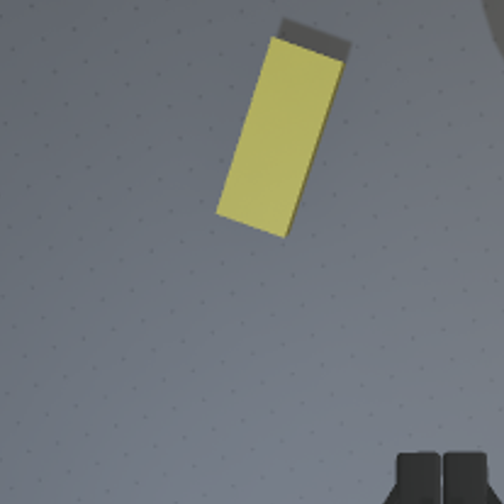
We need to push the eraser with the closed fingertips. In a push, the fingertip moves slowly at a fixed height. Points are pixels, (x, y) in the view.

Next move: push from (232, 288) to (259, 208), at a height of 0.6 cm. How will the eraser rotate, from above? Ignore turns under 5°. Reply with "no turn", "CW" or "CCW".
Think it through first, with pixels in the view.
In the view, it goes mostly up.
The center of mass is at (281, 138).
The push's line passes through the center of mass.
Pushing up, through the center of mass, slides it with almost no turn.
Answer: no turn
